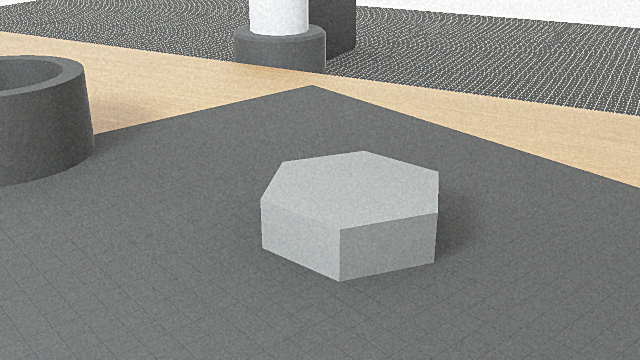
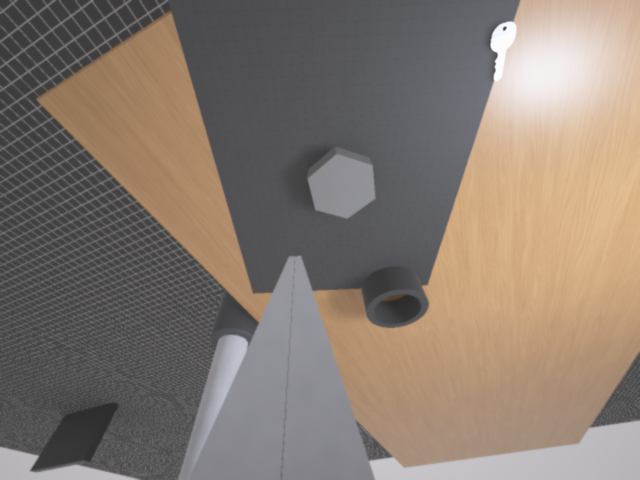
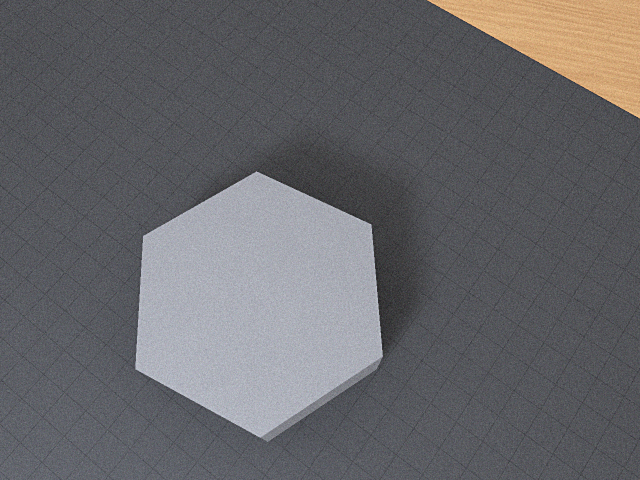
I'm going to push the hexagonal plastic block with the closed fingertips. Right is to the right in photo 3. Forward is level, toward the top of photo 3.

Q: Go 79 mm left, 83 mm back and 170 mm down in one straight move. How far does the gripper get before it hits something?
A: All the way
